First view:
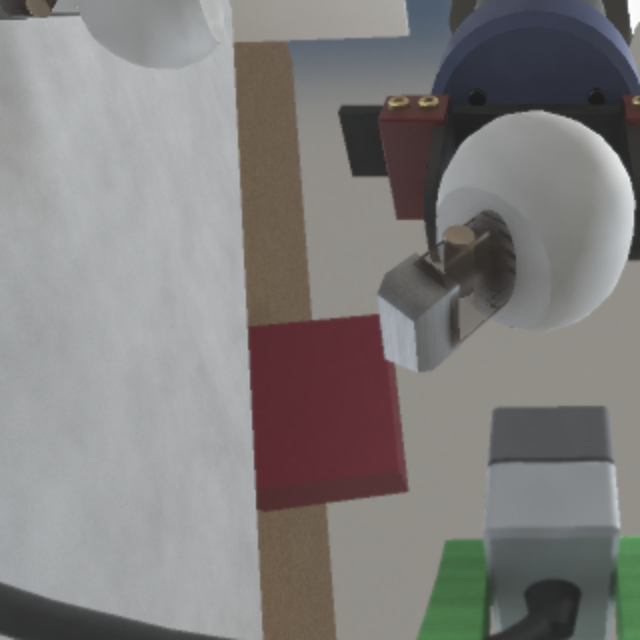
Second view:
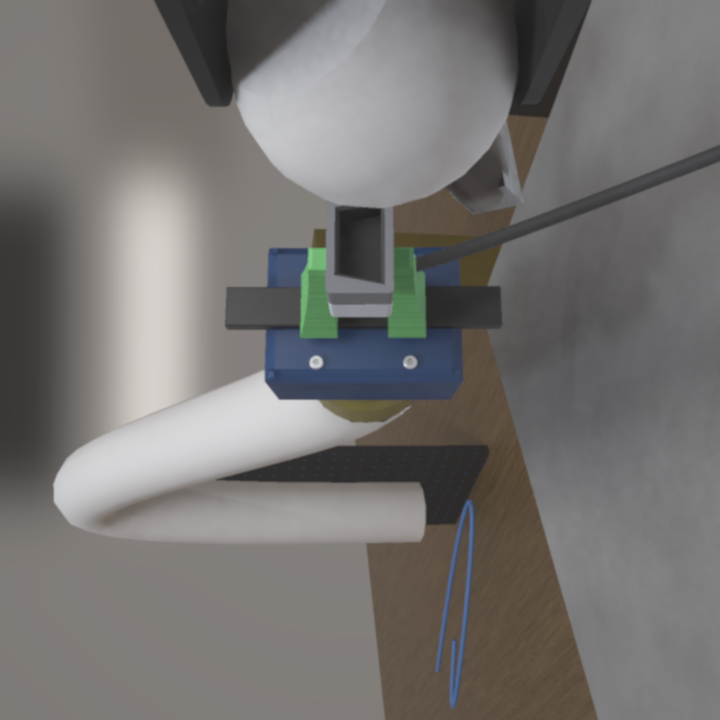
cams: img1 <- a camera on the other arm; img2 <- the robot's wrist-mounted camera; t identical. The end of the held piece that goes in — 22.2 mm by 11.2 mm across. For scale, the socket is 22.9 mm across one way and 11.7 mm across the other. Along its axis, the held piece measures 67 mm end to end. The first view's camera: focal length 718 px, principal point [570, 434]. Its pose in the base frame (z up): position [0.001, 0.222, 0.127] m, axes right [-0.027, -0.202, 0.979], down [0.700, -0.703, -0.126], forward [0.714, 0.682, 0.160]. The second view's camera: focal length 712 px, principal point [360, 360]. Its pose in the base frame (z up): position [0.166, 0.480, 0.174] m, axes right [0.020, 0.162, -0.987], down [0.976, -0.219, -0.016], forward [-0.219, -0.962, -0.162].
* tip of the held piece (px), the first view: [398, 338]
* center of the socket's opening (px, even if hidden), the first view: [552, 471]
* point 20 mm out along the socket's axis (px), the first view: [551, 391]
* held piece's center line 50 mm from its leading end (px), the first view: [537, 225]
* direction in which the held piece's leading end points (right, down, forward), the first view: [-0.54, 0.62, -0.57]
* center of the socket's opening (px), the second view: [359, 240]
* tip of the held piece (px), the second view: [497, 176]
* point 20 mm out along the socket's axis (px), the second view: [358, 209]
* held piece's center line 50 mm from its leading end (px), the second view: [370, 49]
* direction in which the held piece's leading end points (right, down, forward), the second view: [0.57, 0.21, 0.79]
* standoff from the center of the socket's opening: 36.4 mm
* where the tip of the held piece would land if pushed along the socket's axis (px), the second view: [474, 239]
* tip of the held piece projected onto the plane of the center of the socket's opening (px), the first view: [366, 473]

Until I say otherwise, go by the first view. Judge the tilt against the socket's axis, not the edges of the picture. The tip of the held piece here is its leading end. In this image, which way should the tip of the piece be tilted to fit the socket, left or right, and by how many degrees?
Right, 33 degrees

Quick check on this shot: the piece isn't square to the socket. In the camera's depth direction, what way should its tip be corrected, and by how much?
Toward the camera, 9°

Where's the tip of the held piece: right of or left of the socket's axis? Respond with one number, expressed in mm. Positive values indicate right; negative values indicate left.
-30.6

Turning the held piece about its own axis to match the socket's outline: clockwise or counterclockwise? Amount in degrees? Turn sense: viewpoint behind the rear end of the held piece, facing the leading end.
clockwise, 8°

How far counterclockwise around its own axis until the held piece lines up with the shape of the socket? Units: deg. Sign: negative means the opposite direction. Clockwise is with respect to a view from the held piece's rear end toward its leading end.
-8

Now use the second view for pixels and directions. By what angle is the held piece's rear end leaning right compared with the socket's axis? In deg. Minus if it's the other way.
-34

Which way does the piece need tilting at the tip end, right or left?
Left
